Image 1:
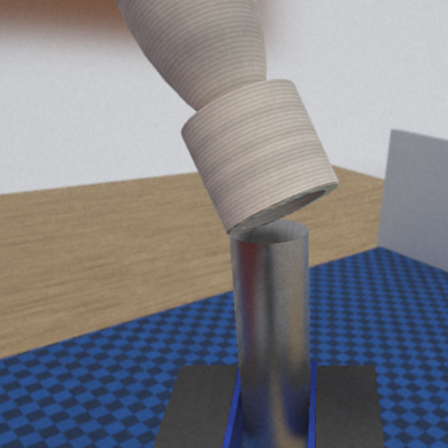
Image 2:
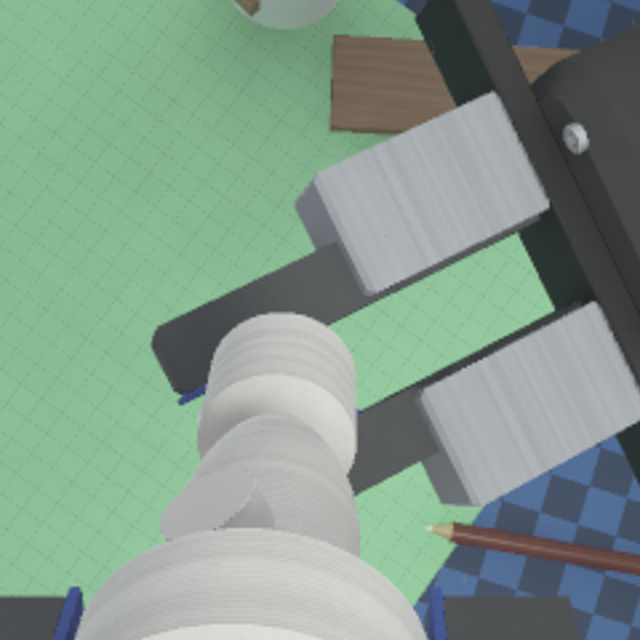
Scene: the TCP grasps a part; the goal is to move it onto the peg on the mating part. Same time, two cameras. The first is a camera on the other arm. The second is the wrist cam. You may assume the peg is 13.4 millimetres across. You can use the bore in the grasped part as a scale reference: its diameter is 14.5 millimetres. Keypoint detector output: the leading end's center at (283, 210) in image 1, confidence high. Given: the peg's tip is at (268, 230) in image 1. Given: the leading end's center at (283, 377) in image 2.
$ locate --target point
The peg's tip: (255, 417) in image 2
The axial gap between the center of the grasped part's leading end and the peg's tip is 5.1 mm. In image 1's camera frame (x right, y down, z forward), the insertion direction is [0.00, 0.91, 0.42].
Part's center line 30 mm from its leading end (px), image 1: (202, 32)
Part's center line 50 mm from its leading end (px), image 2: (257, 626)
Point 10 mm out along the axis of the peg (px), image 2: (259, 416)
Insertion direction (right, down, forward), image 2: [-0.11, -0.01, 0.99]
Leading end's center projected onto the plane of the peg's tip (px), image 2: (280, 378)
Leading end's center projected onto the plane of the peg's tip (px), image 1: (284, 241)
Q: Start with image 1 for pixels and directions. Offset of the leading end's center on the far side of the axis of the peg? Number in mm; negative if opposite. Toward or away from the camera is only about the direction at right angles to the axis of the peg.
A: -5.8
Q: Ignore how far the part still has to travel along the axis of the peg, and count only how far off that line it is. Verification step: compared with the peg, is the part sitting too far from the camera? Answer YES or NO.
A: NO
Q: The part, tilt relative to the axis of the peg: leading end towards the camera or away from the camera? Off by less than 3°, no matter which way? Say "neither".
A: Towards
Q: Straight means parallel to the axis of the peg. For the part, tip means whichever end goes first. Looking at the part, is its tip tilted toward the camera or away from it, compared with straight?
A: toward
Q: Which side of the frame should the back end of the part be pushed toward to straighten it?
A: Right
